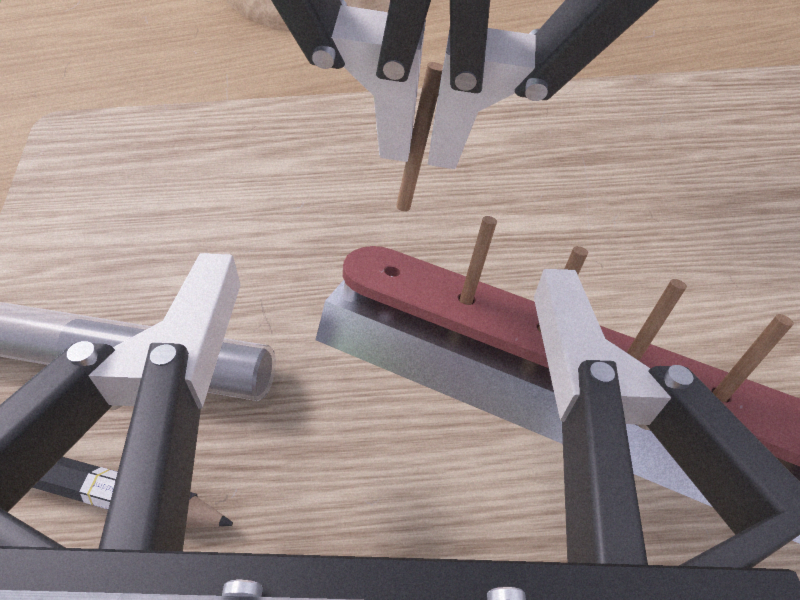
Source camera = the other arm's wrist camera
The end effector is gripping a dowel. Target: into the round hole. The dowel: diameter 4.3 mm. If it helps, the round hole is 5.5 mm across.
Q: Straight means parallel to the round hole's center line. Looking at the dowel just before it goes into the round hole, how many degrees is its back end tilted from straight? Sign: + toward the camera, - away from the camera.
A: +7°
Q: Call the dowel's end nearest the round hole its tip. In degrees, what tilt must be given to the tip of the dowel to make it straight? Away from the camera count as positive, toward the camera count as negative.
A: -7°
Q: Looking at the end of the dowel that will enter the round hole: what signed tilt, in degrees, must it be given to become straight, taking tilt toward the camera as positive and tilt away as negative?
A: 7°
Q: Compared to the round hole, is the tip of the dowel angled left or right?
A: Left.
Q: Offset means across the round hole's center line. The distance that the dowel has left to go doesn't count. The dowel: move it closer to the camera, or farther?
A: Farther
